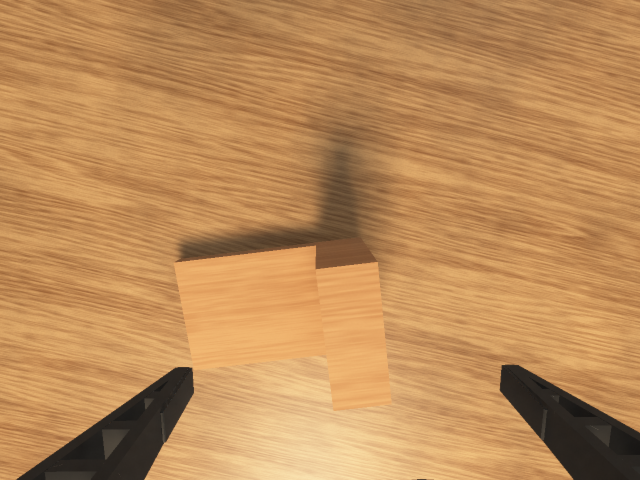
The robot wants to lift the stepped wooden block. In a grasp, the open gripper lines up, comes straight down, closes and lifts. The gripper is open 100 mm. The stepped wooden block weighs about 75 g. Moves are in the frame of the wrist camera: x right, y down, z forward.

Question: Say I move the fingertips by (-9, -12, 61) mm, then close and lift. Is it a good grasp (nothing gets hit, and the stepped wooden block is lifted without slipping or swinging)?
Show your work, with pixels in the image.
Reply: Open fingertips: (216, 309) and (422, 307)
Their height above the table: 24 mm
Way in: clear.
The fingers overlap it by 35 mm from their tips.
Width at the pads: 24 mm
Once gripped, the pads press on it about 5° from head-on.
Weight: about 75 g
Center of mass: (315, 310), 15 mm horizontally from the middle of where it's gripped
The pads can hold that.
Answer: Yes

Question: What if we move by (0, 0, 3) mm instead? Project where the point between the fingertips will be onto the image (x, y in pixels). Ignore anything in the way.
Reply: (346, 375)

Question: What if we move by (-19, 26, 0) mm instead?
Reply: (290, 458)

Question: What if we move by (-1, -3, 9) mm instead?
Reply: (344, 361)

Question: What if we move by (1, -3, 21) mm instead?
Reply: (346, 351)

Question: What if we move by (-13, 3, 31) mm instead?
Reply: (308, 357)

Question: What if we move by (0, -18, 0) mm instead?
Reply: (347, 324)

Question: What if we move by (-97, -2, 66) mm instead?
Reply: (143, 327)
